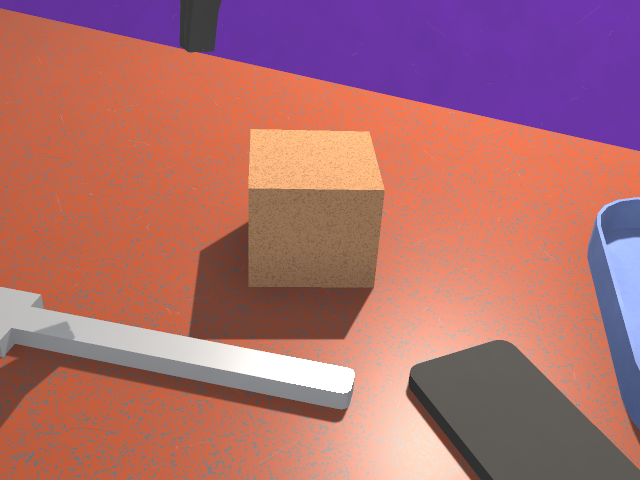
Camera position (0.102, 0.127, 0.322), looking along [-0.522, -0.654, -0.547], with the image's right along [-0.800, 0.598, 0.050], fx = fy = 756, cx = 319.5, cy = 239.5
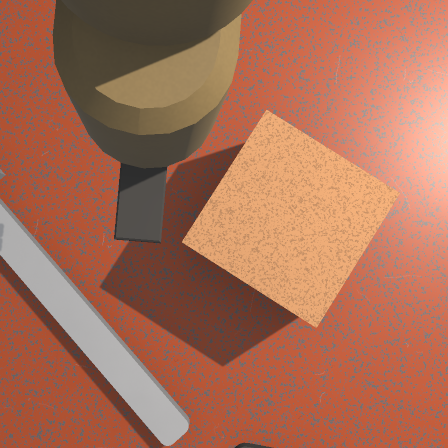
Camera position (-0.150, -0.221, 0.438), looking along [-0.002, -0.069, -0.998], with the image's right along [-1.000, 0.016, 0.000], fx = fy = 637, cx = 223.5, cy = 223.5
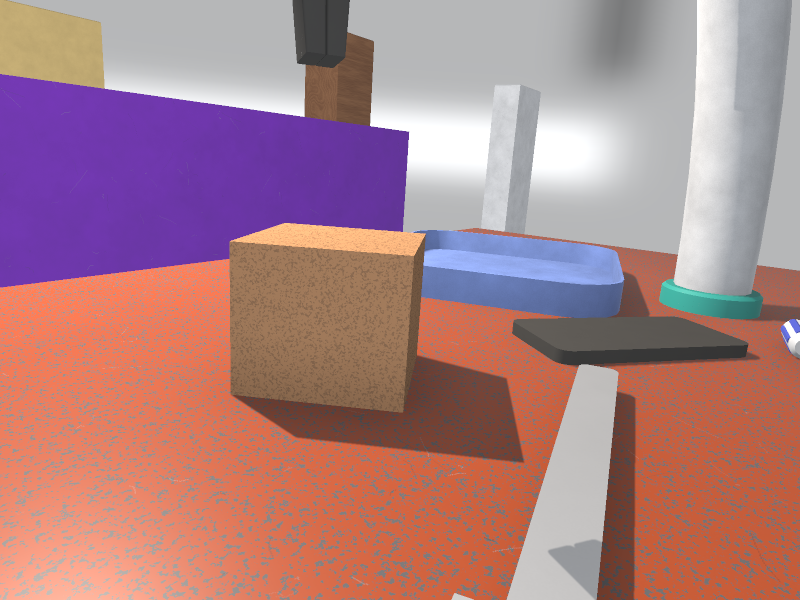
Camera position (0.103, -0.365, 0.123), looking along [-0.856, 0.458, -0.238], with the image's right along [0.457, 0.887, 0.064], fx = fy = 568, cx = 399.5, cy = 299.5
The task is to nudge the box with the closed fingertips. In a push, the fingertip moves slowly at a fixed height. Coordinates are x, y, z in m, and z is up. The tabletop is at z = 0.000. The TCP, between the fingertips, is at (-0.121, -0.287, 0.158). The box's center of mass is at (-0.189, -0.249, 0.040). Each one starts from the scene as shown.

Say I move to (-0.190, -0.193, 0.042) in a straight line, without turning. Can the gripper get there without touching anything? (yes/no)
no

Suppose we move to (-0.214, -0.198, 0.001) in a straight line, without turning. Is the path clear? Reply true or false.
false

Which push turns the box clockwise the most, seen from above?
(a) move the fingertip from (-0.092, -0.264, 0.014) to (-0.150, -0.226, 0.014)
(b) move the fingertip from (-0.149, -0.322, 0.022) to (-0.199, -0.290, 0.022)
(b)

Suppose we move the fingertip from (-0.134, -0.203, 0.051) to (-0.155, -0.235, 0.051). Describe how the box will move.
It slides, and turns clockwise by about 10° (seen from above).

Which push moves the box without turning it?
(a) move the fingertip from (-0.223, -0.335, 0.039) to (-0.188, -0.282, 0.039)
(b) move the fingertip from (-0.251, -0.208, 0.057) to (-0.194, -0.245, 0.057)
(b)
